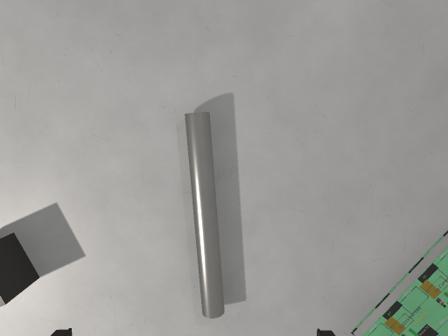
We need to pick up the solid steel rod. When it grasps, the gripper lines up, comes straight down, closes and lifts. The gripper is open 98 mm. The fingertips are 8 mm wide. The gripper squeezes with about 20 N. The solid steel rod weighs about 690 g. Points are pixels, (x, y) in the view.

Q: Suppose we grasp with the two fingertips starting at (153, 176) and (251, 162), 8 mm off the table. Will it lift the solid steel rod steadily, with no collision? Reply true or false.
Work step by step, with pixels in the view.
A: Way in: clear.
The fingers overlap it by 16 mm from their tips.
Width at the pads: 23 mm
Once gripped, the pads press on it about 5° from head-on.
Weight: about 690 g
Center of mass: (205, 218), 49 mm horizontally from the middle of where it's gripped
That's more twist than the pads can resist.
Answer: false
